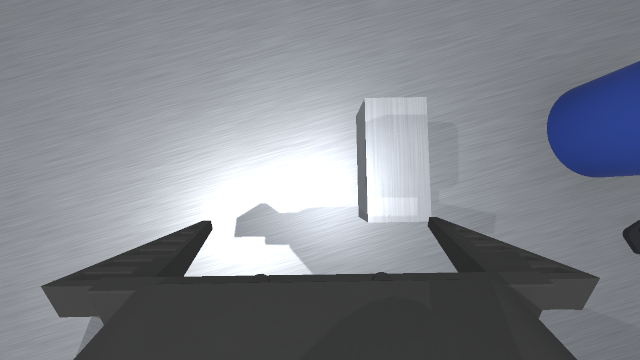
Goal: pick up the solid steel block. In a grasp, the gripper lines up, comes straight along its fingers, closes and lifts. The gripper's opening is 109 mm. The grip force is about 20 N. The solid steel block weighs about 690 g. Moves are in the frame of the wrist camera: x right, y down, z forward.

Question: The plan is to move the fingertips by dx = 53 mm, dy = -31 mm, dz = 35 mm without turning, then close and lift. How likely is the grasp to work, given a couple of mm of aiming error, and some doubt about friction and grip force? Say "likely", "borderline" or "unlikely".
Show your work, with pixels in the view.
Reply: Open fingertips: (317, 166) and (484, 164)
Their height above the table: 17 mm
Way in: clear.
The fingers overlap it by 18 mm from their tips.
Width at the pads: 36 mm
Once gripped, the pads press on it head-on.
Weight: about 690 g
Center of mass: (389, 162)
The pads can hold that.
Answer: likely
